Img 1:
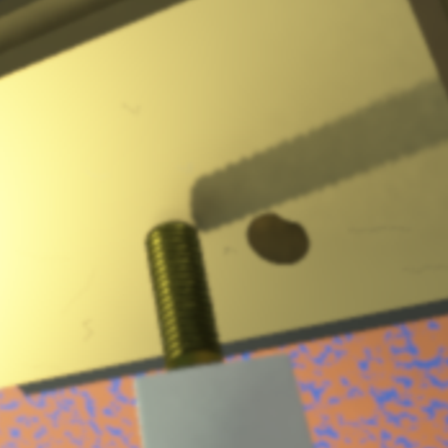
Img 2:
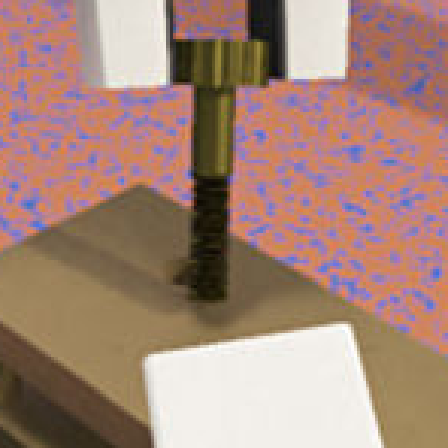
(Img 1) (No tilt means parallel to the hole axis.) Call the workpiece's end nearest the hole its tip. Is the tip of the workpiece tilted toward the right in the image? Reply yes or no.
no
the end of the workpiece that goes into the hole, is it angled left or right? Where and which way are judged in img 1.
left
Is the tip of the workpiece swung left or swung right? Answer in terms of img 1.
It's swung left.
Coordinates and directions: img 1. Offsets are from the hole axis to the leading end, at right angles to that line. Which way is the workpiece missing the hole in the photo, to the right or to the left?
It's missing it to the left.
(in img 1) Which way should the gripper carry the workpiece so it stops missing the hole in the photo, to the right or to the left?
It should carry it to the right.
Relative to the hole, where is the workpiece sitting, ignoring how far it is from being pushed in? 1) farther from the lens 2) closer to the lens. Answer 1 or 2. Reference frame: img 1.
1
